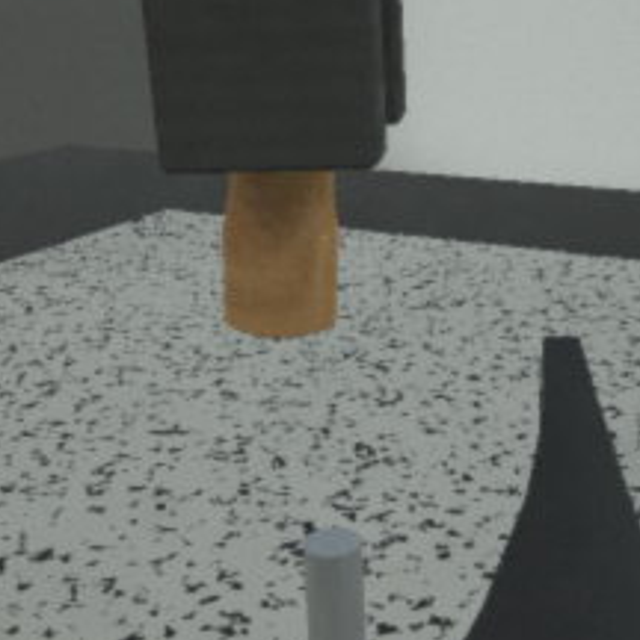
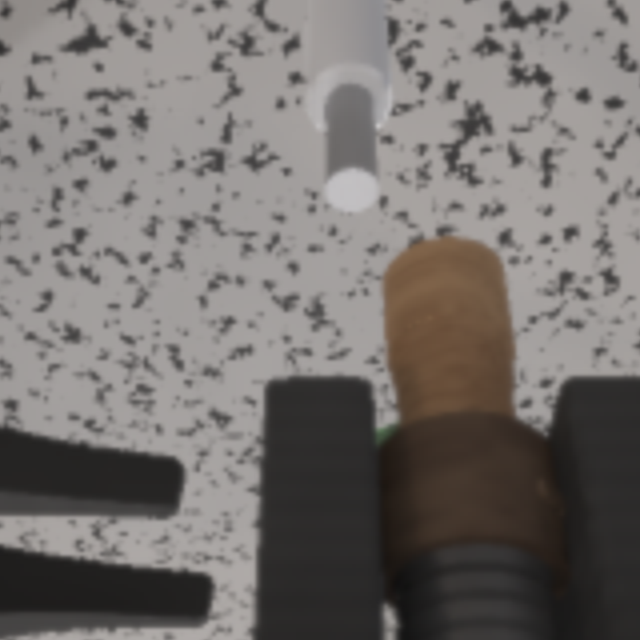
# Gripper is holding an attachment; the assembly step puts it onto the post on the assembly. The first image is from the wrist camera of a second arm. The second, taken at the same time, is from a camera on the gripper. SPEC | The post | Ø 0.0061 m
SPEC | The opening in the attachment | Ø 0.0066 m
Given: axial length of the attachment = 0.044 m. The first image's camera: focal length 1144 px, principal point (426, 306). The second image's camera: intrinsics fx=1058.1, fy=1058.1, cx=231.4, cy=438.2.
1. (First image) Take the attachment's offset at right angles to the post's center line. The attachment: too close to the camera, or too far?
Too far
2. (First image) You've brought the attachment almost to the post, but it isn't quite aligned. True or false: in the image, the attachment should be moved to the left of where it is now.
False
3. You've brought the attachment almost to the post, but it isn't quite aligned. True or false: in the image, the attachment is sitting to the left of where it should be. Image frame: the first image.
True
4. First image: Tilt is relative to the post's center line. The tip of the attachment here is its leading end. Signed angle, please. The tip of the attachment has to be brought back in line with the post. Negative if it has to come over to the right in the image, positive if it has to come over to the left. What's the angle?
-3.6°
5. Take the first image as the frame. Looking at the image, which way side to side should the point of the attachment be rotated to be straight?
Right
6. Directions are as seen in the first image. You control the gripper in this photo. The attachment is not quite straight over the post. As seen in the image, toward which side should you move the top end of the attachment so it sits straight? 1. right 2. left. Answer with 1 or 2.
2
